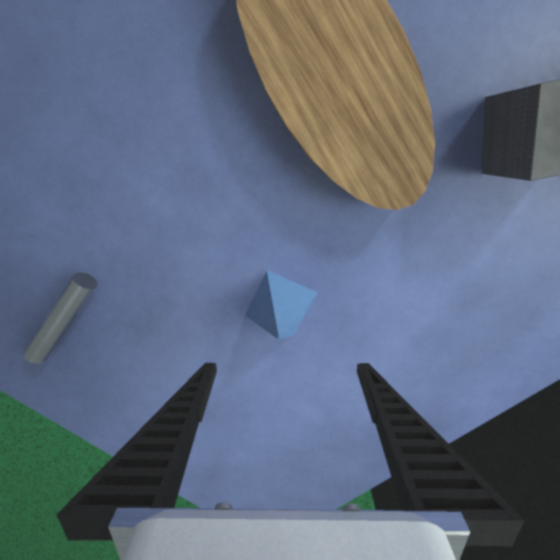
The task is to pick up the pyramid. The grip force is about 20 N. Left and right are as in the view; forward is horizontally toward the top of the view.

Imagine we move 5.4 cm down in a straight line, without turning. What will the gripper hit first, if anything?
Nothing
